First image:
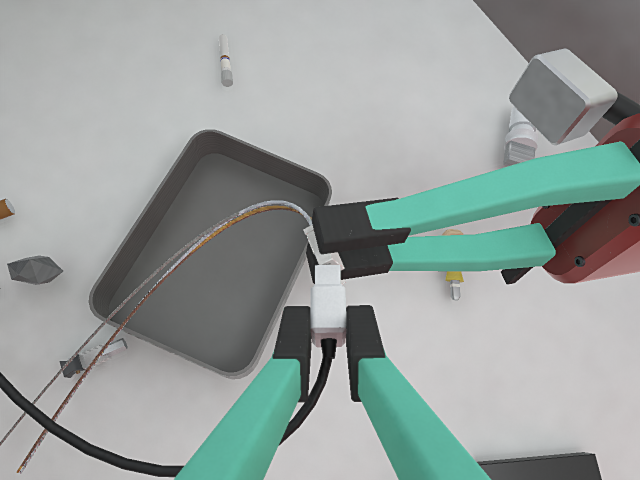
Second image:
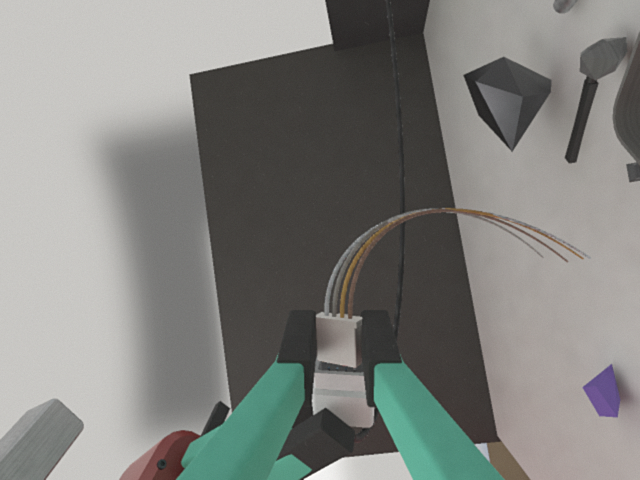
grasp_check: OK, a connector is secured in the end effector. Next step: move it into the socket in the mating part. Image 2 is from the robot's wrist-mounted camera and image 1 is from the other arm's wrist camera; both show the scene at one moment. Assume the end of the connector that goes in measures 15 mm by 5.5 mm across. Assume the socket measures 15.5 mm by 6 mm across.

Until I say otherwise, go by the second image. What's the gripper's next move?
Swing the connector's back end 20° closer to the camera, pivoting on its leading end. Roll it 21° counterclockwise, as seen from its back end. Move the connector 2 mm farther from the camera. Then push it straight in.
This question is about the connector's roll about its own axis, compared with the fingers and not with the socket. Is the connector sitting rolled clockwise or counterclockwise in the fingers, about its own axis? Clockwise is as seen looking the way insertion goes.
clockwise
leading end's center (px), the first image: (332, 267)
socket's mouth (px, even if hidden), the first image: (327, 275)
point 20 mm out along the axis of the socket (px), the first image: (327, 228)
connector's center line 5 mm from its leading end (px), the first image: (327, 255)
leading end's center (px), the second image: (340, 361)
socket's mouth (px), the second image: (341, 365)
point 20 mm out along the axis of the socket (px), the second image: (338, 318)
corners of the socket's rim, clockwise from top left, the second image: (320, 357), (364, 360), (363, 372), (317, 370)
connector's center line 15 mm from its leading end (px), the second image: (338, 318)
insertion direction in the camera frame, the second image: [0.08, 0.89, 0.44]
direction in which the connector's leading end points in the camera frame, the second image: [0.05, 0.99, 0.10]
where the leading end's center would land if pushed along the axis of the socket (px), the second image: (340, 368)
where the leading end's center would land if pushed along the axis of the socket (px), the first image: (332, 275)
